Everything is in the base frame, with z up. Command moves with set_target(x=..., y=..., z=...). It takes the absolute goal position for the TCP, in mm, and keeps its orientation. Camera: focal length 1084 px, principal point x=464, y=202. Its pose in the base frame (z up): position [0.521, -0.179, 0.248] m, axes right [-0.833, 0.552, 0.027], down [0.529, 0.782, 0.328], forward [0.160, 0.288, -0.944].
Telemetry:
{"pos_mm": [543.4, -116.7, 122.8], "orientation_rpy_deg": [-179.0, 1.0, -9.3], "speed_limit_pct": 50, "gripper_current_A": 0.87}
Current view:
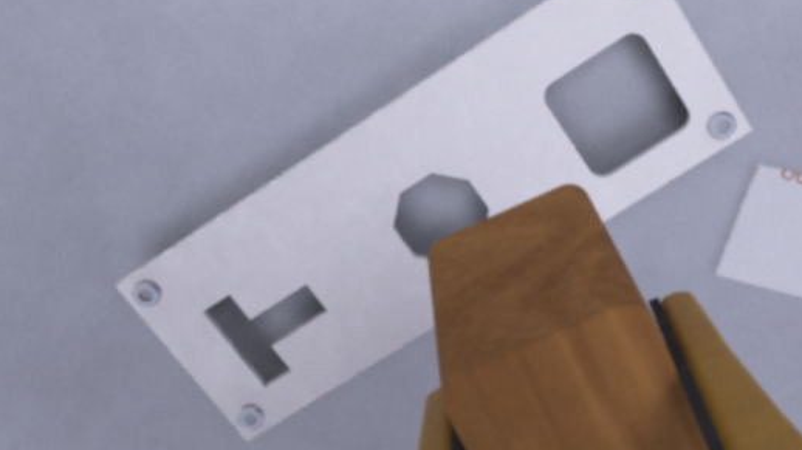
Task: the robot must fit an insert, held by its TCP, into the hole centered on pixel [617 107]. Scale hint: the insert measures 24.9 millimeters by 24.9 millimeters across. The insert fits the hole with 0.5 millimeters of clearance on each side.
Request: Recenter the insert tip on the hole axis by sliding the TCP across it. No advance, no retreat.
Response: set_target(x=519.2, y=-105.2, z=122.8)

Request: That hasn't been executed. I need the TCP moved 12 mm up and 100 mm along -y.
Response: set_target(x=543.4, y=-216.7, z=134.8)
